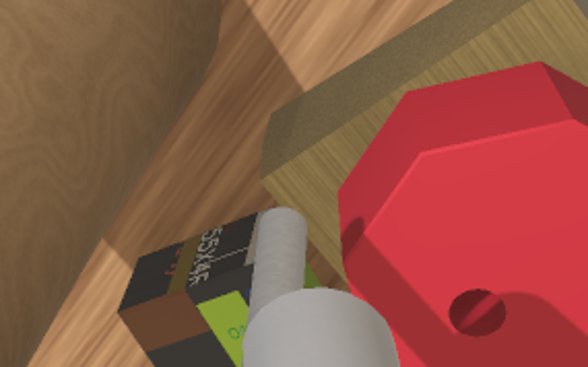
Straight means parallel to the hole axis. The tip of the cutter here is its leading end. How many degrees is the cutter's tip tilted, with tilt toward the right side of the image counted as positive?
3.4°
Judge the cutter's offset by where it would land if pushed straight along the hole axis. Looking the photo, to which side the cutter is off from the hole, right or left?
Left
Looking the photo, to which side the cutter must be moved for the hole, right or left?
Right
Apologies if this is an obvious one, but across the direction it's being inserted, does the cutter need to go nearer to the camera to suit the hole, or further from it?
further
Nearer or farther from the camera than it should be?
nearer
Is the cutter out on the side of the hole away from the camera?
No
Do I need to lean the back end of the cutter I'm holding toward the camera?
Yes.
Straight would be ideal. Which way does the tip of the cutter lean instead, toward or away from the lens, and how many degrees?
Toward the lens, 6.0°
